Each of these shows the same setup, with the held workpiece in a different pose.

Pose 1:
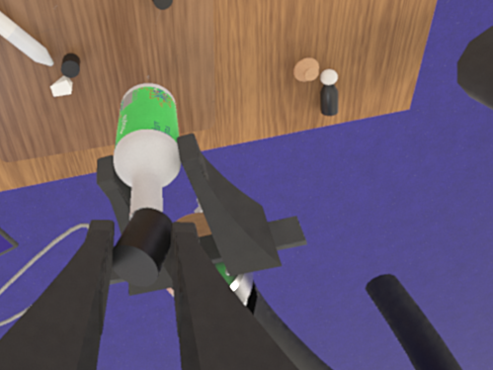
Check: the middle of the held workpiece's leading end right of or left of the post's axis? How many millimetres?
2.8 mm right
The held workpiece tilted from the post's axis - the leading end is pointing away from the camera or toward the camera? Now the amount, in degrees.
6° away
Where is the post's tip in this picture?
(146, 219)
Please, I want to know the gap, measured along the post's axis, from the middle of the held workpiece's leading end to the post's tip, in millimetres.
3.5

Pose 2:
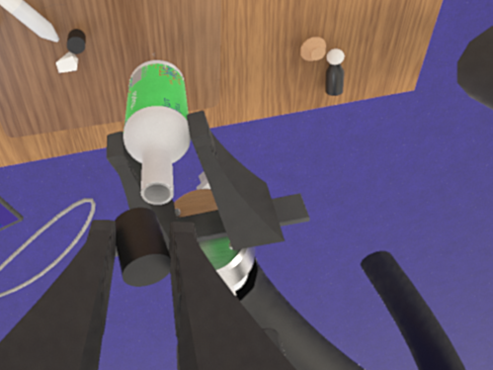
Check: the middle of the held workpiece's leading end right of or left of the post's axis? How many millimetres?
8.4 mm left
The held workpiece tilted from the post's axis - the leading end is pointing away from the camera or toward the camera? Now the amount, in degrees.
0°
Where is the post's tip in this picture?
(157, 193)
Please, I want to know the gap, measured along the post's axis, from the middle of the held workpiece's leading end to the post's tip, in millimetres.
10.6

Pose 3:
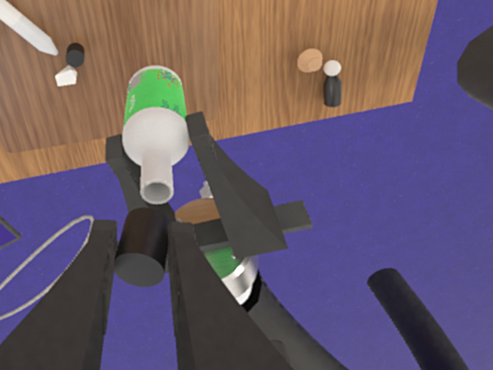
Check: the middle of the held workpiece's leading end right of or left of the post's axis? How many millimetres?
3.5 mm left
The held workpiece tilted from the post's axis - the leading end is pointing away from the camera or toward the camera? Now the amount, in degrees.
0°
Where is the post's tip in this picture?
(156, 192)
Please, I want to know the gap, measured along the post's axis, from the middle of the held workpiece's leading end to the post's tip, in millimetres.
9.2

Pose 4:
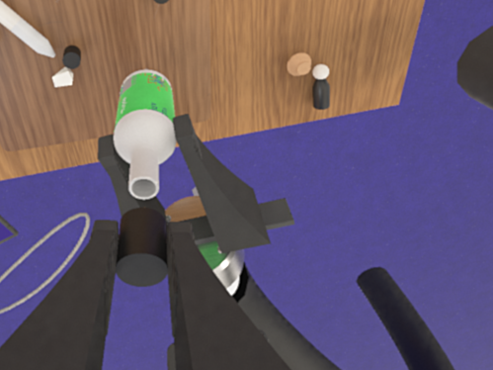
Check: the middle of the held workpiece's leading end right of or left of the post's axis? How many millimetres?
0.0 mm
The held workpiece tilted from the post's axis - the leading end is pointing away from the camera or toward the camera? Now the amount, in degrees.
0°
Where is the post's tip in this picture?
(143, 188)
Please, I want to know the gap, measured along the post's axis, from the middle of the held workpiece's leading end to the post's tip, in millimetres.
19.0

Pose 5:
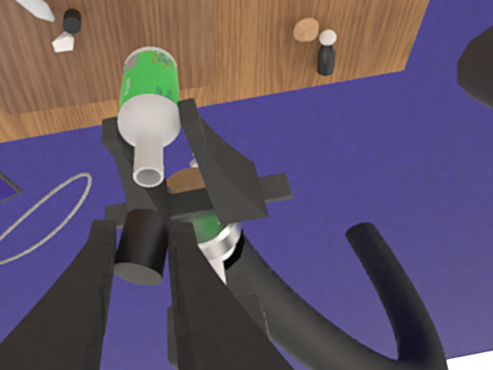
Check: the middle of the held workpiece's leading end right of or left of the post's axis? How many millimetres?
0.3 mm right
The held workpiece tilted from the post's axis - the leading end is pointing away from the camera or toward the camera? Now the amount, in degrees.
7° toward
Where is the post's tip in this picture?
(148, 177)
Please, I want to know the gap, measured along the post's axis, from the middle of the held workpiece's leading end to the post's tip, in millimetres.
22.5

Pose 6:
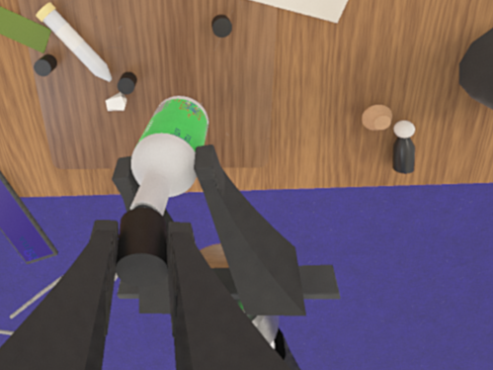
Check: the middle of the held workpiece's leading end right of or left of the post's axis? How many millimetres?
0.2 mm right
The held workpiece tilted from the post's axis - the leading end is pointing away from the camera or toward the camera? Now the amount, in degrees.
2° toward
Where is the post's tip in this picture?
(145, 215)
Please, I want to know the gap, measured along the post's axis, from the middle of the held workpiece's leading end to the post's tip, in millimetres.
3.9
